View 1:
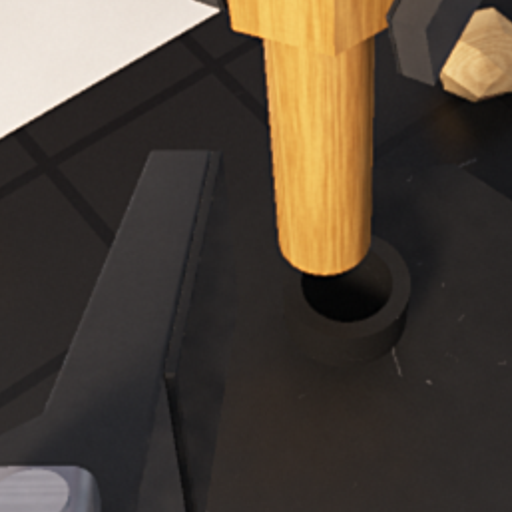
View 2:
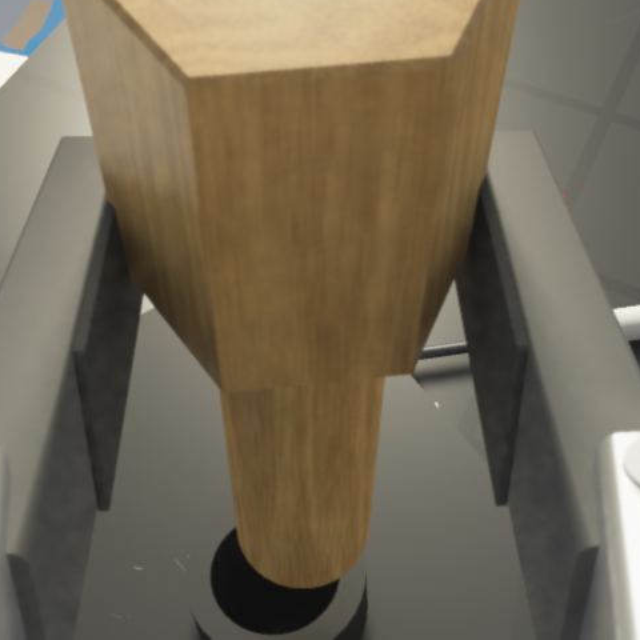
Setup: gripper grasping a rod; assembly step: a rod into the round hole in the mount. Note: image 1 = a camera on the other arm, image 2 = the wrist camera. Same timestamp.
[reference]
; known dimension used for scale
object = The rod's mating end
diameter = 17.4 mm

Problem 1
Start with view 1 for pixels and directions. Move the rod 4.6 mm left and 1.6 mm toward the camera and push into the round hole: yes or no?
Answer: No. That move goes the wrong way. Swing the rod's tail end 5° toward the camera, pivoting on its leading end. Shift the rod 4.6 mm right and 1.6 mm toward the camera. Then push it straight in.

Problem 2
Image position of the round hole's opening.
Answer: (347, 282)

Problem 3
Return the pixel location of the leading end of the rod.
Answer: (324, 237)

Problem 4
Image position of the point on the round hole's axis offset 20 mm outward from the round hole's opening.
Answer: (349, 226)

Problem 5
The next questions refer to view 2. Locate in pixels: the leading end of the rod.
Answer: (303, 524)

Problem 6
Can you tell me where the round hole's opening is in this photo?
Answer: (275, 571)

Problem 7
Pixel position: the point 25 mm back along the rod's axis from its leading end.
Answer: (302, 437)

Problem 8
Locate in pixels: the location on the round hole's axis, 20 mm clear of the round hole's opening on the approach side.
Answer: (262, 505)

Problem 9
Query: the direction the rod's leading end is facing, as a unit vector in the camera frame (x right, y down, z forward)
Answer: [0.00, 0.56, 0.83]

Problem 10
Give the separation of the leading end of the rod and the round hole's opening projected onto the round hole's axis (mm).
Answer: 13.5

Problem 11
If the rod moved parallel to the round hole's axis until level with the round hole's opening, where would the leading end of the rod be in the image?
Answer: (309, 567)

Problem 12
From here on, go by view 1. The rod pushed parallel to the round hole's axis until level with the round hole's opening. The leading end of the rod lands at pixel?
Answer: (324, 275)

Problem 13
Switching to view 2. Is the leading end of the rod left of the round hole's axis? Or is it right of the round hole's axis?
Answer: Right

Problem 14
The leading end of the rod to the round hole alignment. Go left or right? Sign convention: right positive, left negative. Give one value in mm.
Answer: -4.8
